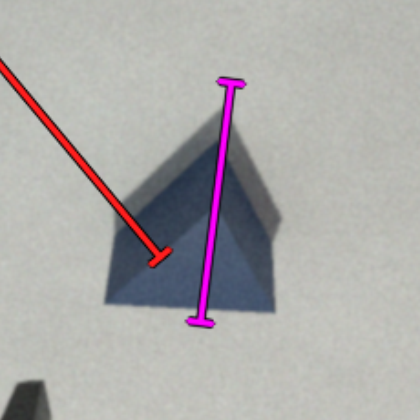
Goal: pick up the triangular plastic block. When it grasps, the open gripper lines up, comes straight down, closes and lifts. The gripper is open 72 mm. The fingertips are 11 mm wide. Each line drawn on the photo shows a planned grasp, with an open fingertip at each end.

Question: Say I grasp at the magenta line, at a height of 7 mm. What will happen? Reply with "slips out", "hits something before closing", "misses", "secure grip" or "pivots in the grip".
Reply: secure grip
